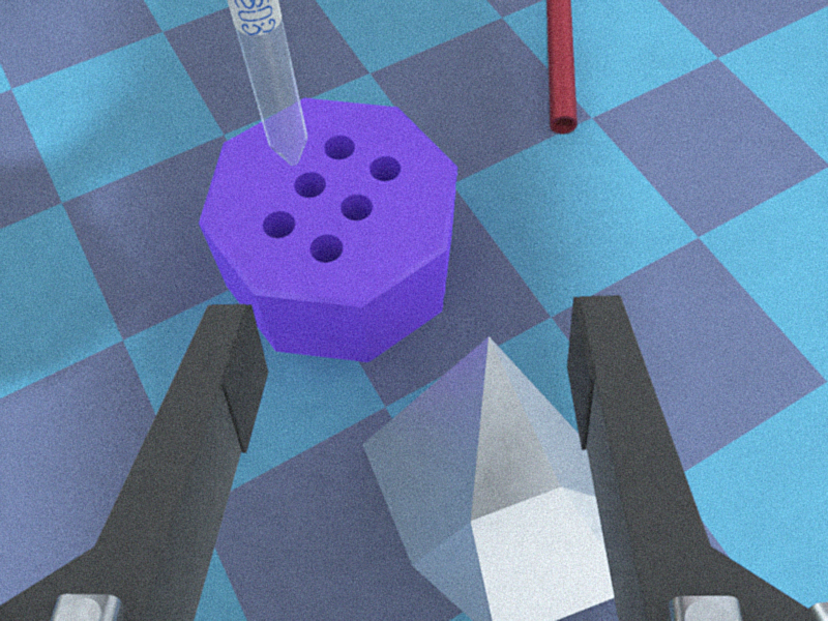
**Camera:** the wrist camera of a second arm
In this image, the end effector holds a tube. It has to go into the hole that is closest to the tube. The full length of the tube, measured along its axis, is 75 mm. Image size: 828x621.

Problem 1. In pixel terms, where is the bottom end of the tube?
(293, 162)

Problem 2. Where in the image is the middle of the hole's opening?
(326, 248)

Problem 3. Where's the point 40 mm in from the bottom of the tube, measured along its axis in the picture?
(254, 4)

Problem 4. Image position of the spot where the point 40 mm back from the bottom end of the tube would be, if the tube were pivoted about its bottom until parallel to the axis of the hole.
(260, 10)

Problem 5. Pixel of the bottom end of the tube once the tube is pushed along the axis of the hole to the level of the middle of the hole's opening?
(313, 251)

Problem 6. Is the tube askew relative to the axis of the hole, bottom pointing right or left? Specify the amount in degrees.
Right, 1°

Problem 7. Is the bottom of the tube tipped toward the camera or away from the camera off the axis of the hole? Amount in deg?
Toward, 2°

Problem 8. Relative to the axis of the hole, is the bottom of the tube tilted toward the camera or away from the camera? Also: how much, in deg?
Toward, 2°

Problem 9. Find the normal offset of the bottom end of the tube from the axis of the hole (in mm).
3.5 mm
